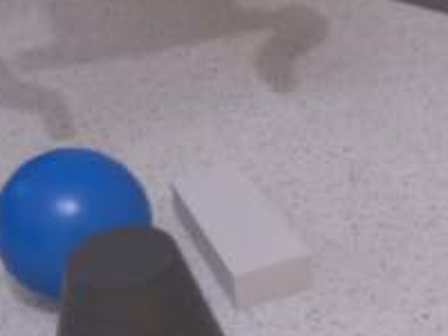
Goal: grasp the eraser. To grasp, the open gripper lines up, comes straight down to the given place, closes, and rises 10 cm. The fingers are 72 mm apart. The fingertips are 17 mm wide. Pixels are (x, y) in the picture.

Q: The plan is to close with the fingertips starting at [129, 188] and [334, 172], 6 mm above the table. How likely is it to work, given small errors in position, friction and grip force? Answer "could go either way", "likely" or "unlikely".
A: could go either way
